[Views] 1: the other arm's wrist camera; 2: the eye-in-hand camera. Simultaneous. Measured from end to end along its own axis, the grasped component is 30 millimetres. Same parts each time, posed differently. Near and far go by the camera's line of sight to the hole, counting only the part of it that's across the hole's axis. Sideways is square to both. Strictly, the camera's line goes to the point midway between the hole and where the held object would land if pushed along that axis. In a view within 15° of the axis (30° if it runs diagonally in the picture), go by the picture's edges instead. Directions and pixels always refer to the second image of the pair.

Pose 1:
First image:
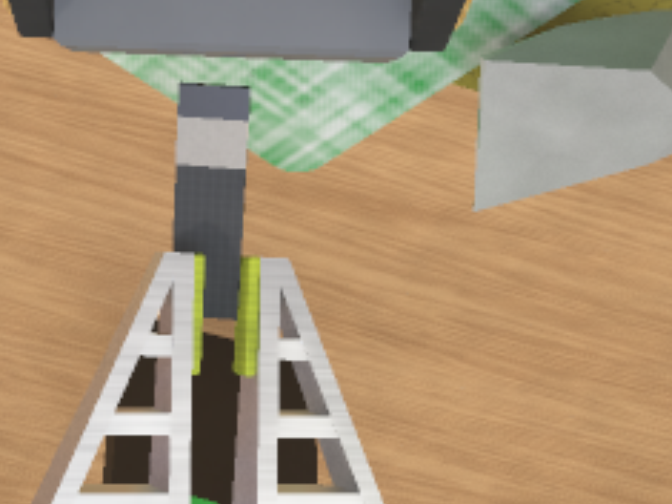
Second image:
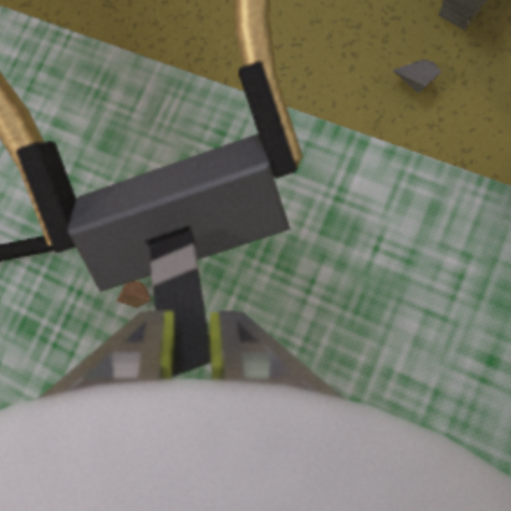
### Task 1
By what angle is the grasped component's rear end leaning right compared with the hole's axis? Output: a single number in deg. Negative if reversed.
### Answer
4
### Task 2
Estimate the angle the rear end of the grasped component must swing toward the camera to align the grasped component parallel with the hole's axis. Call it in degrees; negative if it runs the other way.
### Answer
12
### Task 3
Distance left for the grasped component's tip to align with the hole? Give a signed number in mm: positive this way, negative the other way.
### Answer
0.5
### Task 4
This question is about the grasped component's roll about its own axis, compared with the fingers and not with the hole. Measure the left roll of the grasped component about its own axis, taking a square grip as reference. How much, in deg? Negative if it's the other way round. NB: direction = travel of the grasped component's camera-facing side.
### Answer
26
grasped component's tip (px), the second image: (171, 240)
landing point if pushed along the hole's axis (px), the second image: (171, 231)
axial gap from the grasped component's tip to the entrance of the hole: 3.8 mm

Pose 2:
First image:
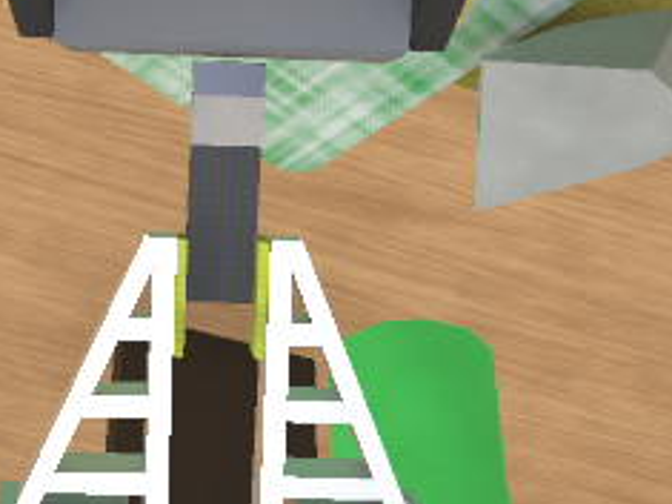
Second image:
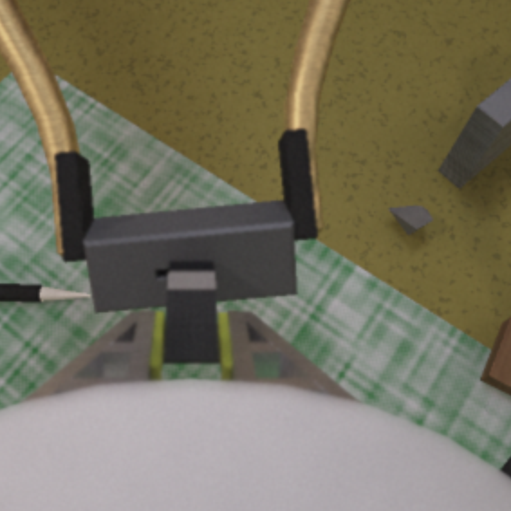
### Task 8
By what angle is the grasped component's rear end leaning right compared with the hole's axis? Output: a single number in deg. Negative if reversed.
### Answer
1
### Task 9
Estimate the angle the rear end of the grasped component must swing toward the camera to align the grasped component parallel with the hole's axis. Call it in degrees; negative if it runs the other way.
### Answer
7
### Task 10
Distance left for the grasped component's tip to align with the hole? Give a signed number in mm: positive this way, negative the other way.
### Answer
2.3
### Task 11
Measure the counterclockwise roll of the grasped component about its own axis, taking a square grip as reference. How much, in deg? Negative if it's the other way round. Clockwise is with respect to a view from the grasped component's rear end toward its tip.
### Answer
0
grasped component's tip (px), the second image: (191, 263)
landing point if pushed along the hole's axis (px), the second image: (191, 262)
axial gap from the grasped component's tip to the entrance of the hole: 1.0 mm

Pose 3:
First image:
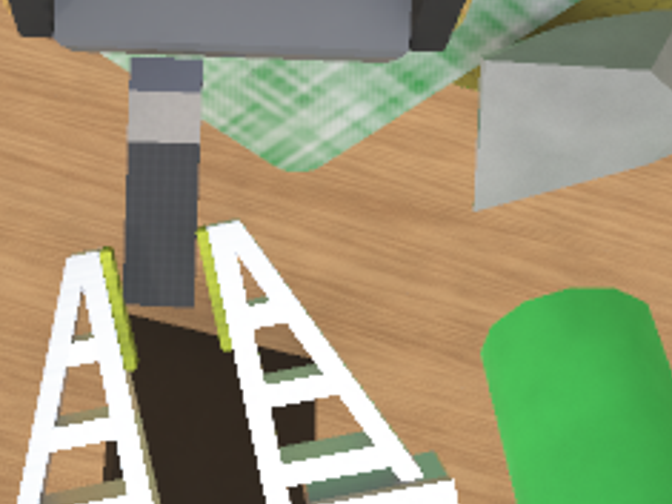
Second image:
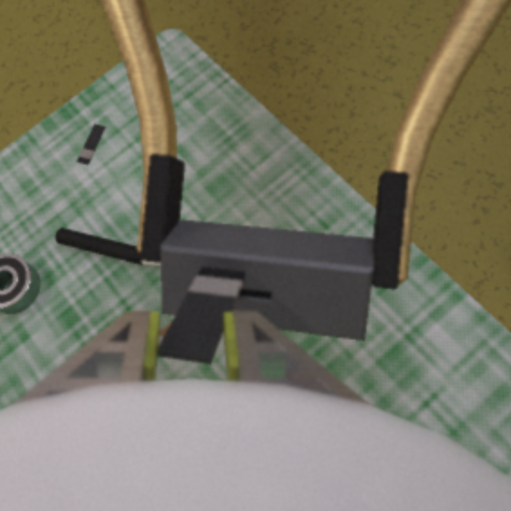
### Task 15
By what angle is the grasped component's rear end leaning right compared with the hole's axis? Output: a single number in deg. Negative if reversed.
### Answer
1
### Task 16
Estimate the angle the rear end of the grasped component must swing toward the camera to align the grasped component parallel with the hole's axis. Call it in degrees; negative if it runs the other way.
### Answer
1
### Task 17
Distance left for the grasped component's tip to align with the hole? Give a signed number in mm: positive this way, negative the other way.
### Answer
-6.1
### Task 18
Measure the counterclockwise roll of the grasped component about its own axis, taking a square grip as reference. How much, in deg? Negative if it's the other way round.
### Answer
0
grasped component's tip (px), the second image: (223, 271)
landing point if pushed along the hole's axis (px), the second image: (224, 270)
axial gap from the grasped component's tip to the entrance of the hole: 0.8 mm

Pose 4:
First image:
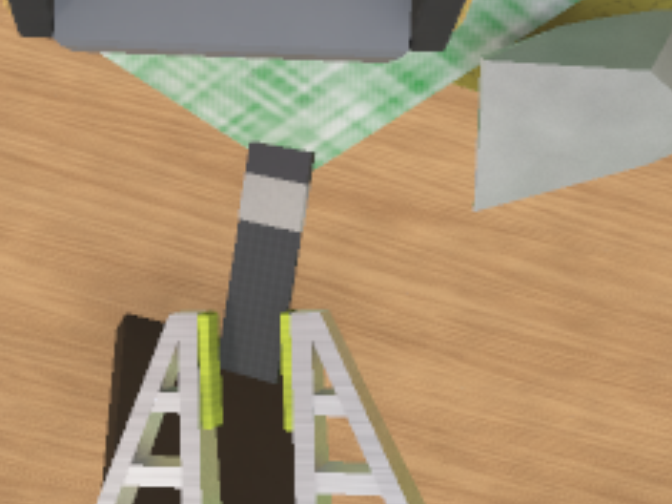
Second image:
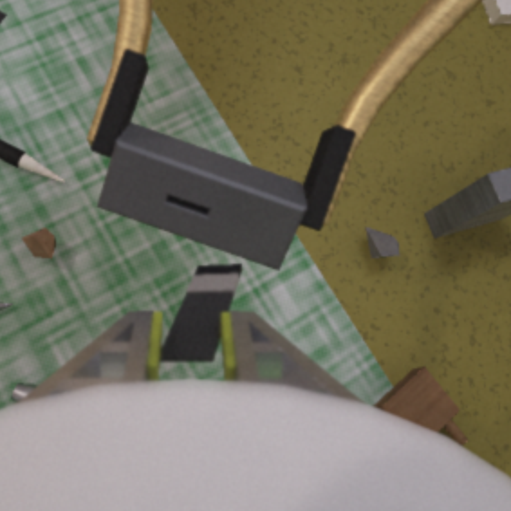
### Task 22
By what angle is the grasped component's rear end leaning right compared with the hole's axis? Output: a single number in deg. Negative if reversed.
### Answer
-6
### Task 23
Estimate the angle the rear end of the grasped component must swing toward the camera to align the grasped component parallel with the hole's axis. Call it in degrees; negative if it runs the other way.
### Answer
3
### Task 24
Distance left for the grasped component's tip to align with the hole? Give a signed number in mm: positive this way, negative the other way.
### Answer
8.8
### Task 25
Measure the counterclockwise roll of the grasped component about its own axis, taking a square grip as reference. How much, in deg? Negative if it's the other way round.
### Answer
9
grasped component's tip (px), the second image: (220, 267)
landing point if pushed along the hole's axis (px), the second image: (223, 243)
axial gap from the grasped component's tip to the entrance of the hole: 11.0 mm

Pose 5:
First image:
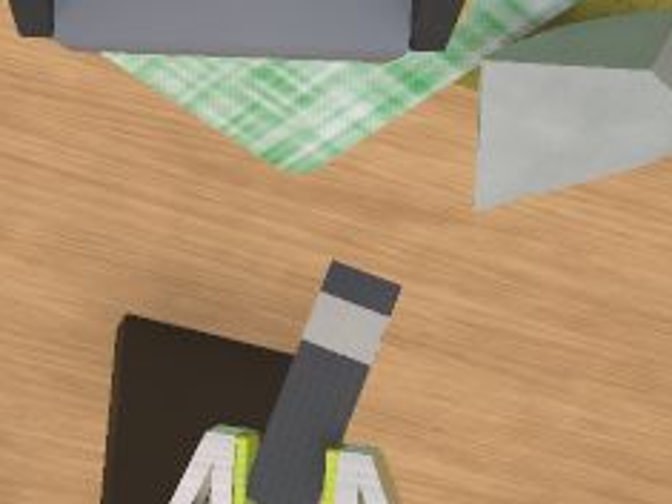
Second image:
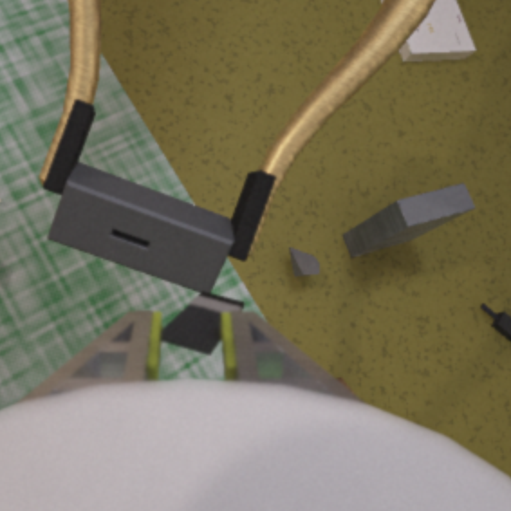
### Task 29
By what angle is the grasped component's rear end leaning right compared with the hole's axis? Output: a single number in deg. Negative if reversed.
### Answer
-15
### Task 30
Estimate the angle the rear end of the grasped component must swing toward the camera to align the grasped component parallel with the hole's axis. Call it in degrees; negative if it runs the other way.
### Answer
-14
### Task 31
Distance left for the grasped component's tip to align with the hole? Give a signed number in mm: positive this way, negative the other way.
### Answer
20.6
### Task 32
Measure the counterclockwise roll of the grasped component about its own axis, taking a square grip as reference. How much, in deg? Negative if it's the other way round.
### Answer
-12
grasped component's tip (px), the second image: (222, 299)
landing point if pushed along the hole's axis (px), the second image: (217, 247)
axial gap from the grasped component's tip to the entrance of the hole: 25.1 mm
